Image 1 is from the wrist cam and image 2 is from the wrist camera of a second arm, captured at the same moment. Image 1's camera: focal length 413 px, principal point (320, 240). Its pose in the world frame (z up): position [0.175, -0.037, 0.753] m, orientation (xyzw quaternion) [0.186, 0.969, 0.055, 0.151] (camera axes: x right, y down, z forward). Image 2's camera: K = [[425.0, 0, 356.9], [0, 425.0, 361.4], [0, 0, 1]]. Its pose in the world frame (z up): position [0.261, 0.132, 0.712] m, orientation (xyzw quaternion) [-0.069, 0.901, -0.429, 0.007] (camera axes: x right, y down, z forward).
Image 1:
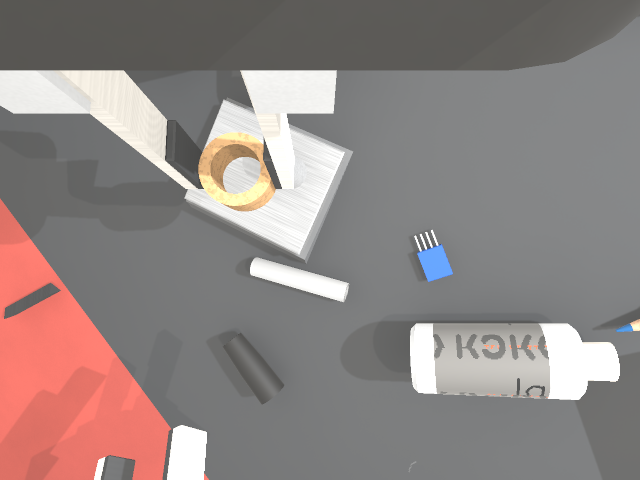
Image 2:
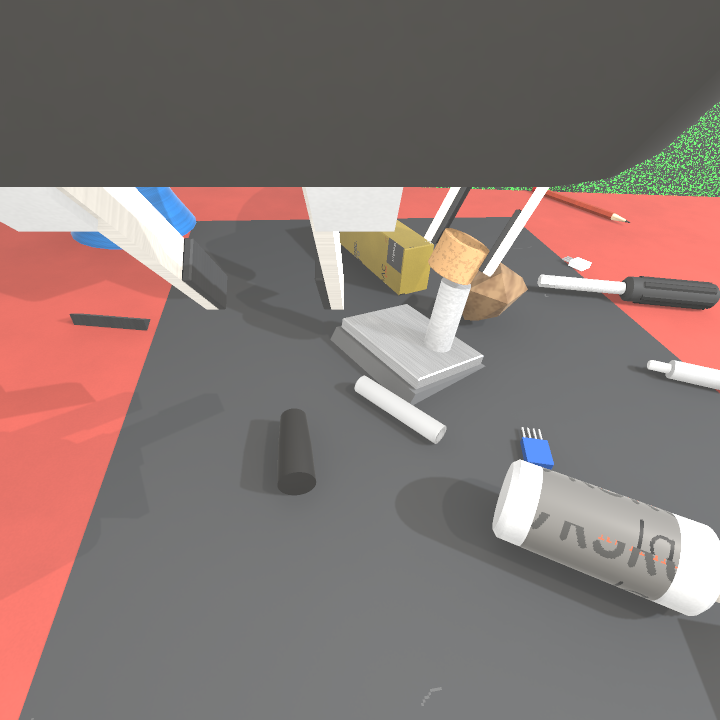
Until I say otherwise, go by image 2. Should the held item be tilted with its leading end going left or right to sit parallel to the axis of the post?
Right

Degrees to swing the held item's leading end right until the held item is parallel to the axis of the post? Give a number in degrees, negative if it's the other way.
13

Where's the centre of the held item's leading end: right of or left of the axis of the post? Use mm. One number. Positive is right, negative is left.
-5

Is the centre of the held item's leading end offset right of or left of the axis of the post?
Left

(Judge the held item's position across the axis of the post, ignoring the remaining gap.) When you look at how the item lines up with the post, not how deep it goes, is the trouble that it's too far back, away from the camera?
No

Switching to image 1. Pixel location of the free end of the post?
(261, 160)

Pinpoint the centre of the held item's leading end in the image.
(245, 178)

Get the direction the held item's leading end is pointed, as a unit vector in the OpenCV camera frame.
[0.00, 0.04, 1.00]

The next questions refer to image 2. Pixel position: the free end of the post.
(456, 282)

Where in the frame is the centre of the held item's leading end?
(449, 271)

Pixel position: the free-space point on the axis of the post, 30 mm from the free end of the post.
(474, 223)

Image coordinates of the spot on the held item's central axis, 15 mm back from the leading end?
(465, 243)

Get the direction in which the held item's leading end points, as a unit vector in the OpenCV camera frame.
[-0.38, 0.74, 0.55]

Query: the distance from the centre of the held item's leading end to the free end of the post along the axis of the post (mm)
7 mm

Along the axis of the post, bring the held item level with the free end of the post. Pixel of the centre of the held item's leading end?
(445, 284)

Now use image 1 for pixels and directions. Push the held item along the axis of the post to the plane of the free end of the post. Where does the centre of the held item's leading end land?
(252, 180)
